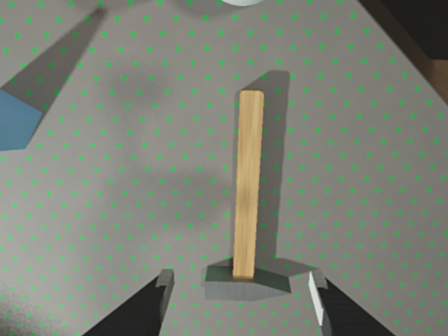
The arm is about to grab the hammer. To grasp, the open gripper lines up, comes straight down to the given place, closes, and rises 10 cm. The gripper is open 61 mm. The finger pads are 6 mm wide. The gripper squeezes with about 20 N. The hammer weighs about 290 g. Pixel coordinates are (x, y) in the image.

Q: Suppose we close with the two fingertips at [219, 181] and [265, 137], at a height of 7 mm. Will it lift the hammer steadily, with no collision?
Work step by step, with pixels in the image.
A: Way in: clear.
The fingers overlap it by 10 mm from their tips.
Width at the pads: 36 mm
Once gripped, the pads press on it about 25° from head-on.
Weight: about 290 g
Center of mass: [240, 272], 125 mm horizontally from the middle of where it's gripped
That's more twist than the pads can resist.
Answer: No
